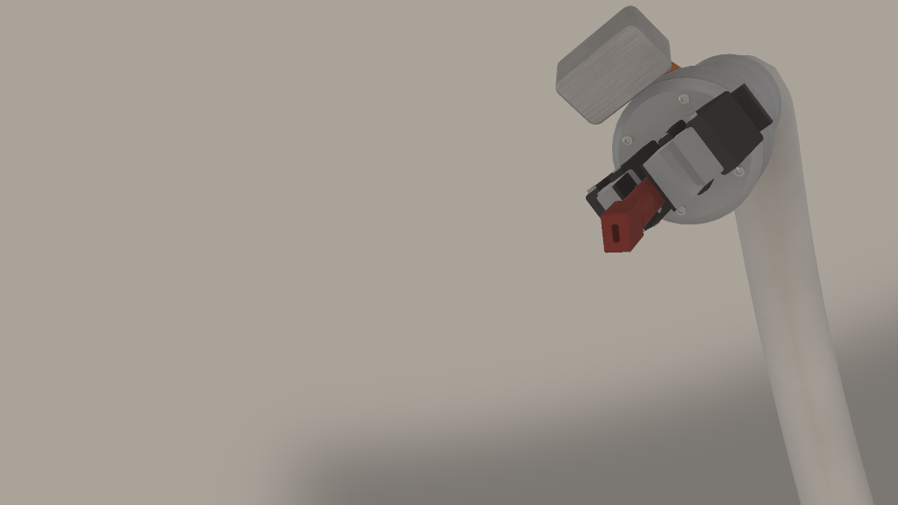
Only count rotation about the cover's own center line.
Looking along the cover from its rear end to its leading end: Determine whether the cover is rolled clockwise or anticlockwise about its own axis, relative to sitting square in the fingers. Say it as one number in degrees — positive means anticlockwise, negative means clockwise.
32

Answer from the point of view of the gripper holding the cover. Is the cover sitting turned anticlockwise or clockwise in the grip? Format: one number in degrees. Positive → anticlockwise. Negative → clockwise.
32
